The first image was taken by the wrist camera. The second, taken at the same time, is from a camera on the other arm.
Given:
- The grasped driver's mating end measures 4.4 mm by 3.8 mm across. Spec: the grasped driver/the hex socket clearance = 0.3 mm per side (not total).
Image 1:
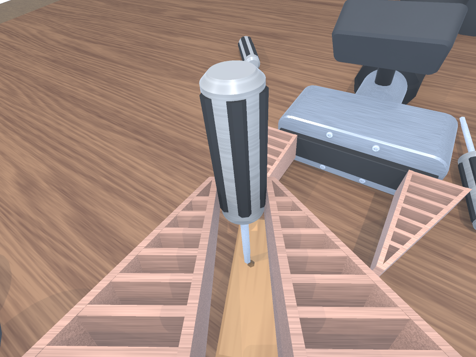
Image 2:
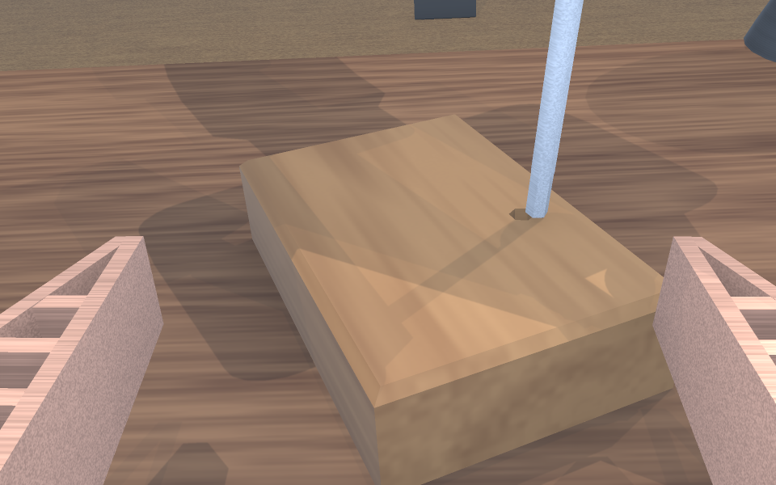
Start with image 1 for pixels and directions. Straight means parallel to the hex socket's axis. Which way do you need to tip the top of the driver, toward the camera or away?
toward

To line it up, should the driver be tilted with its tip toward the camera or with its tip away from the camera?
Tilt it 7° with its tip away from the camera.

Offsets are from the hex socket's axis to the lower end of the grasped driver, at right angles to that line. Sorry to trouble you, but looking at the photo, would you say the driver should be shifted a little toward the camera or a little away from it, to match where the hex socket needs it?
toward

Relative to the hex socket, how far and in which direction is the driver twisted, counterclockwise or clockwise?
It's twisted 9° counterclockwise.

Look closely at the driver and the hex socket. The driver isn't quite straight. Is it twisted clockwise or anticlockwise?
anticlockwise

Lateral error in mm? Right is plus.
-2.0 mm

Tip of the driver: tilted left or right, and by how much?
Left by 2°

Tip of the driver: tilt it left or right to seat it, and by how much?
Right by 2°
